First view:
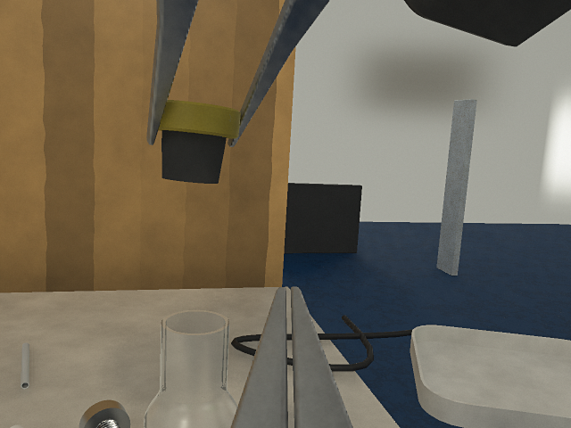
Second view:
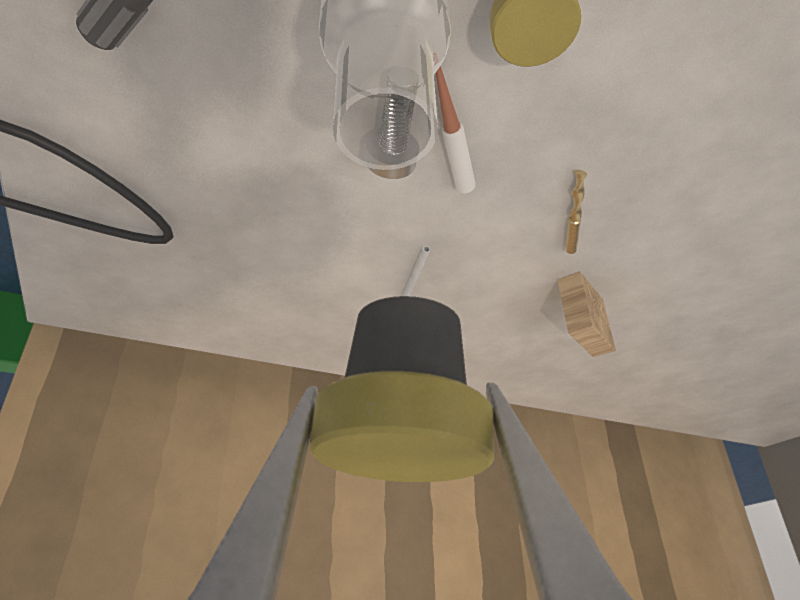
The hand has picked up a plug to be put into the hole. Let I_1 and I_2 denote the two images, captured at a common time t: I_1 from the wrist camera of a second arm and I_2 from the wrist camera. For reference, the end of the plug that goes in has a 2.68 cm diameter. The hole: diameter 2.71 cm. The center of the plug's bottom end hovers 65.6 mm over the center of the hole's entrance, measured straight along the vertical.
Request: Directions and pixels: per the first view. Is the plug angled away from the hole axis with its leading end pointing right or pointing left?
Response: left
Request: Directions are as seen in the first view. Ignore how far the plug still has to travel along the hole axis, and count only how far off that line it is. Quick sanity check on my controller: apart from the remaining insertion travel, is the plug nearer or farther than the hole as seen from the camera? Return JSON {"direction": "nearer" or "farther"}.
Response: {"direction": "nearer"}
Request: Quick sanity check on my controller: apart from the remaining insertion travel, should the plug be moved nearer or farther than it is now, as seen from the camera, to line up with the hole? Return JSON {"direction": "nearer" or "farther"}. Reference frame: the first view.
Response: {"direction": "farther"}
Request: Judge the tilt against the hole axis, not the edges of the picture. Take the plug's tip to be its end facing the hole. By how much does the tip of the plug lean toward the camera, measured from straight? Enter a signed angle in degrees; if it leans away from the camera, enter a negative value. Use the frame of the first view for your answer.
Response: 2.7°
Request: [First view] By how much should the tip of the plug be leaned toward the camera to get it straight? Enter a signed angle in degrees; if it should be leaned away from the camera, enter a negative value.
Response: -2.7°
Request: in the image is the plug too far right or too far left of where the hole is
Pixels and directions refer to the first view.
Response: too far left
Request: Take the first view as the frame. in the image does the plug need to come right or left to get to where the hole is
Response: right
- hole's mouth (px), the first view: [195, 321]
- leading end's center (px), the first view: [190, 180]
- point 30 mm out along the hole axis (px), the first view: [197, 258]
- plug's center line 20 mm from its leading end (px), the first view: [194, 134]
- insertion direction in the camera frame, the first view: [-0.06, 0.99, 0.15]
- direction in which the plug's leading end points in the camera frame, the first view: [-0.11, 0.99, 0.10]
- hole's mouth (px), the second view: [385, 131]
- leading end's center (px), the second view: [408, 323]
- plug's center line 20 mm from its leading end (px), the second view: [404, 404]
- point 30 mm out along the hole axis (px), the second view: [386, 209]
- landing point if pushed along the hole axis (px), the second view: [402, 129]
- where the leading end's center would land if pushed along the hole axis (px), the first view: [186, 324]
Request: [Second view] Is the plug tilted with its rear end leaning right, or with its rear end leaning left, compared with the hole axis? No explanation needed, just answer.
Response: left
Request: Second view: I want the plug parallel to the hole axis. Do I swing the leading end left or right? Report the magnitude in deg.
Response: 4.3° left
